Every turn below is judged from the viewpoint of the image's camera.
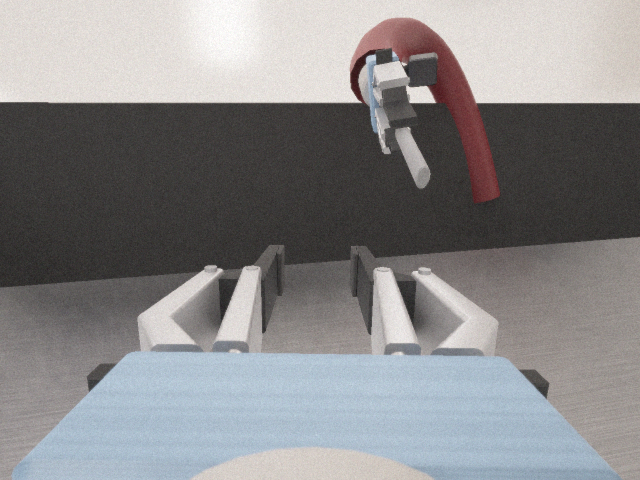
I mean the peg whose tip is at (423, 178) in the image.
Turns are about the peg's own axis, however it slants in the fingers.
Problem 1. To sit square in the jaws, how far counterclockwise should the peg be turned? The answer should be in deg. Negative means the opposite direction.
8.3
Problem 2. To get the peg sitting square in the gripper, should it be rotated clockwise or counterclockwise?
Counterclockwise
